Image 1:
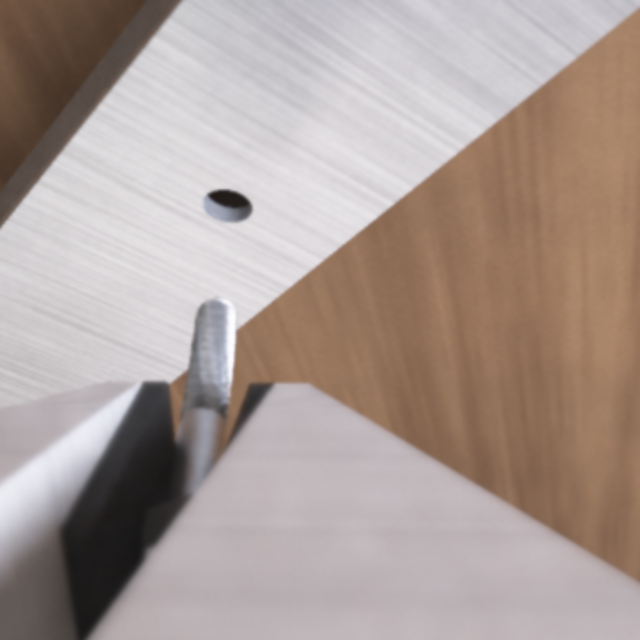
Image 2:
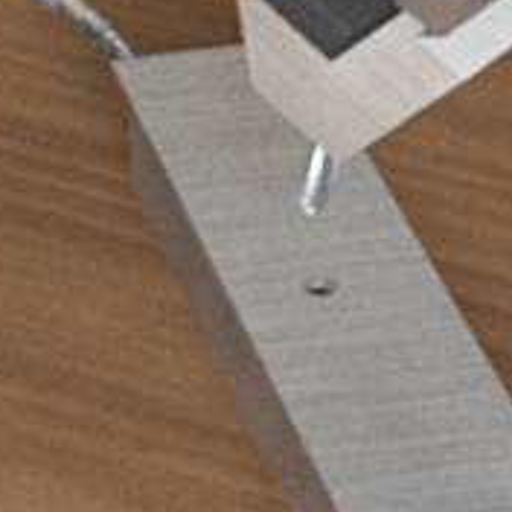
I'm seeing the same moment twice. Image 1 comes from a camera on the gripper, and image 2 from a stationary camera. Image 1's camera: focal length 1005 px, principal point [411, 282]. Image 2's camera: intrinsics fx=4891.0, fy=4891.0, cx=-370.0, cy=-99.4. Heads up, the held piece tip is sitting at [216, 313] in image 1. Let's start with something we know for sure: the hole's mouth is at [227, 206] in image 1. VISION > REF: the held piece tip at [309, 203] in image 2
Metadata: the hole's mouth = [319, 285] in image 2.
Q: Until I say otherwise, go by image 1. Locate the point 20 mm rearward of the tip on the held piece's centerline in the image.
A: [199, 451]
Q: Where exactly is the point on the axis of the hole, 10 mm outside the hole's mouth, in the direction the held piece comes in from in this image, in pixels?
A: [213, 281]
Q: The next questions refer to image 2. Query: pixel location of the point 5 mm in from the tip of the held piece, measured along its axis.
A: [317, 179]
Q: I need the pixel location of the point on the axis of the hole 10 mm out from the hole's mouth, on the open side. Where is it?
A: [319, 223]
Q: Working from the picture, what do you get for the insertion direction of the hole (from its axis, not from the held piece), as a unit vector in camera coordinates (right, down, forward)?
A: [0.06, 0.90, 0.44]
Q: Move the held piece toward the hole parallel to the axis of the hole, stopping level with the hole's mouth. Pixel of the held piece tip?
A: [309, 284]
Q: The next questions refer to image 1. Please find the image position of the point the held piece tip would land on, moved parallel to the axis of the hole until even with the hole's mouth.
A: [234, 214]
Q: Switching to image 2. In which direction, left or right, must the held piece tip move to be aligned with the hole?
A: right
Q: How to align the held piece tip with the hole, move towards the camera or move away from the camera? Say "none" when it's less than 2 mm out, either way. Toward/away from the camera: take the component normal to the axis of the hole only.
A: none
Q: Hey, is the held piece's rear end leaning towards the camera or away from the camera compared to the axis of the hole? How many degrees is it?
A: towards, 17.0°
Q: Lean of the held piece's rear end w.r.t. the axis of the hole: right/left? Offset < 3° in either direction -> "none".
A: right
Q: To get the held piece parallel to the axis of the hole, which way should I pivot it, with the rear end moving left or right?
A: left
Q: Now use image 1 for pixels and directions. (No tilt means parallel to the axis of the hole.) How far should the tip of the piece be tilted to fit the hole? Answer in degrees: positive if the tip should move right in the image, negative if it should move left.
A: +1.5°
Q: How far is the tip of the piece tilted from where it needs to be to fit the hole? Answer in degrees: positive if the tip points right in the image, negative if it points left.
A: -1.5°
